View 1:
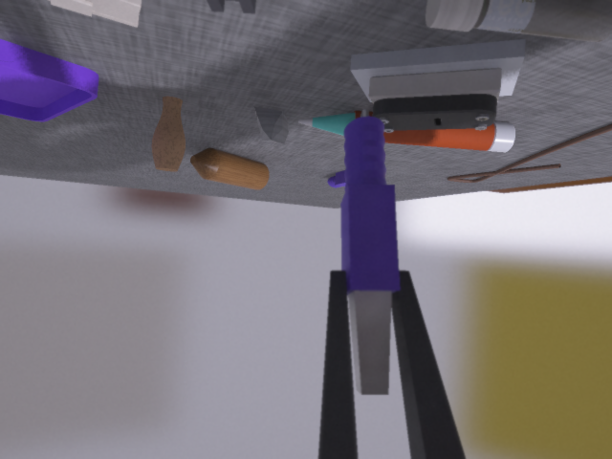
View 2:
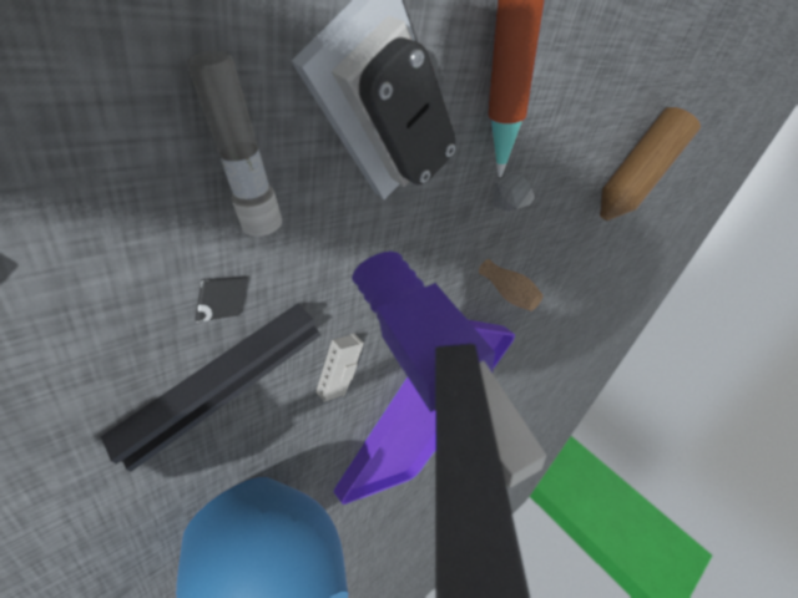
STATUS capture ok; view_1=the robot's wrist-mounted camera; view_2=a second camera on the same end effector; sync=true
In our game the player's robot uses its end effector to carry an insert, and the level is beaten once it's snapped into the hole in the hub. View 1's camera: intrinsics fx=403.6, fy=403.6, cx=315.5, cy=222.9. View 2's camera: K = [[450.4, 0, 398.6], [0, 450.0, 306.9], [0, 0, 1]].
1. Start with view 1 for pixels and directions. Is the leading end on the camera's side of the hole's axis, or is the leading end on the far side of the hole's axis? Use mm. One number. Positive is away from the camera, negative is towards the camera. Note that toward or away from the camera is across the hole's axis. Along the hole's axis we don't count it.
-43

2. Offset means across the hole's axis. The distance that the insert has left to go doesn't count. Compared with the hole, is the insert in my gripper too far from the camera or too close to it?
It's too close to the camera.

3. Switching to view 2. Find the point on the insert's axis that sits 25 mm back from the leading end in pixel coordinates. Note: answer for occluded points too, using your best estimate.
(401, 301)

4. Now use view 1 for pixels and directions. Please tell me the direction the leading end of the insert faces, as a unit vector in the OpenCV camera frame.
[0.00, -0.97, 0.25]

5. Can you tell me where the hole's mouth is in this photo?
(438, 122)

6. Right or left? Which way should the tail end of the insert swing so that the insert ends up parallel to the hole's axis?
Left

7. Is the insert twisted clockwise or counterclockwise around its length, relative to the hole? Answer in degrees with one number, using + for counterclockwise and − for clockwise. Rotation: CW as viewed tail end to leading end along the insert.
-22

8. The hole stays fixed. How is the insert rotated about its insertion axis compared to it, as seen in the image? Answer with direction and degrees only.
clockwise 22 degrees

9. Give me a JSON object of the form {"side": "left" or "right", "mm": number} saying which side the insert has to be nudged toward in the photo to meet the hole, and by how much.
{"side": "right", "mm": 29}

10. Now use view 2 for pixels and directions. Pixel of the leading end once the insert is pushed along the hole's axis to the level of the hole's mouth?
(353, 245)

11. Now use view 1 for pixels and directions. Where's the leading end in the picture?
(363, 116)

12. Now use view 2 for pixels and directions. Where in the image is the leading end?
(371, 260)

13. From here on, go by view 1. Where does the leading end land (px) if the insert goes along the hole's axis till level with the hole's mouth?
(365, 86)

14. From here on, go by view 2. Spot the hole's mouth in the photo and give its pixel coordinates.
(418, 116)

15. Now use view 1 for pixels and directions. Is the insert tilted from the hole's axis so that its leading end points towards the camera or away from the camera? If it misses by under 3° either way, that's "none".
Away

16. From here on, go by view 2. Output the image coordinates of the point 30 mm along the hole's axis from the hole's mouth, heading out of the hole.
(481, 148)

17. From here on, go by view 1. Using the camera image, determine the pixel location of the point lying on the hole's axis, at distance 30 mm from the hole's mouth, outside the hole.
(434, 188)
